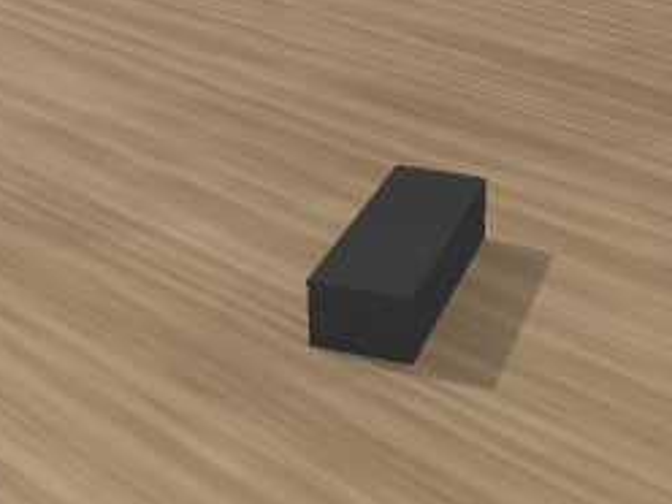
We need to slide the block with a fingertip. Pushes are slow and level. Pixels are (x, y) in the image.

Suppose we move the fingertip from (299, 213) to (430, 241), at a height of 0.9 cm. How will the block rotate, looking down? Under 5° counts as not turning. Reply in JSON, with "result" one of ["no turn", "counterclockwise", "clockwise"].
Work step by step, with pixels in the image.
In the image, it goes mostly right.
The center of mass is at (403, 256).
The push's line passes above the center of mass.
Pushing right, above the center of mass, turns it clockwise.
Answer: {"result": "clockwise"}
